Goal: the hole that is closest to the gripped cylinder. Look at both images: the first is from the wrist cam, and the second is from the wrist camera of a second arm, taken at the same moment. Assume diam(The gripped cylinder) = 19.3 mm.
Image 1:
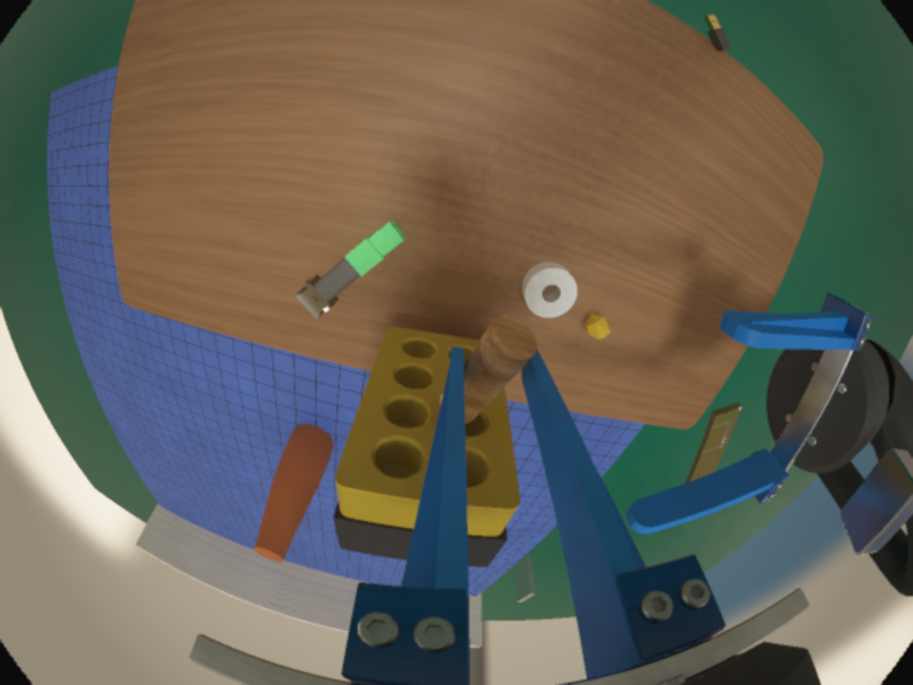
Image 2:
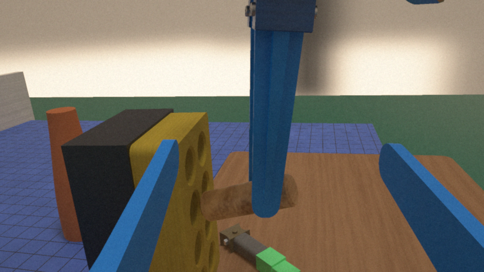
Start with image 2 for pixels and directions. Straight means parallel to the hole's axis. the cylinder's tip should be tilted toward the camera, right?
yes

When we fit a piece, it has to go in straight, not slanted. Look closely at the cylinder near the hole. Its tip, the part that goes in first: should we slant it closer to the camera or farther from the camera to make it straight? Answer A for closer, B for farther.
A

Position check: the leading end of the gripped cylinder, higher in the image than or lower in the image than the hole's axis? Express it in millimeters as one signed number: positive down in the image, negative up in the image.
-1.5

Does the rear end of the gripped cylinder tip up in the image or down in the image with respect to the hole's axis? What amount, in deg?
10 degrees up

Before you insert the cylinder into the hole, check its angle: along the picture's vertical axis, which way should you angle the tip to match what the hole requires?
Up

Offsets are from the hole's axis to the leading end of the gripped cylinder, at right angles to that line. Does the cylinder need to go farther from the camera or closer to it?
Closer to the camera, by 5.2 mm.

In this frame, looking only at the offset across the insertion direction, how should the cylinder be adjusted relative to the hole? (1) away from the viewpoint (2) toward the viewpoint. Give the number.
2
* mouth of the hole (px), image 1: (465, 419)
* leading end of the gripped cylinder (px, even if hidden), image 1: (457, 407)
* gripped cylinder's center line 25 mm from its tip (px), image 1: (478, 381)
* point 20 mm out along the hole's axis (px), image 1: (474, 388)
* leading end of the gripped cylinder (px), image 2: (207, 206)
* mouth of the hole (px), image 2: (195, 208)
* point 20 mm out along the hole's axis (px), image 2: (226, 209)
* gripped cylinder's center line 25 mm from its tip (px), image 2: (241, 199)
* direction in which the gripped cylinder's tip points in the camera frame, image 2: [-0.88, 0.25, 0.41]
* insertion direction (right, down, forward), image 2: [-0.99, 0.01, 0.14]
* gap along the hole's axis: 6.2 mm
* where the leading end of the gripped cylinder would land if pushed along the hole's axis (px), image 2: (197, 206)
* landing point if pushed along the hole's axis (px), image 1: (455, 416)
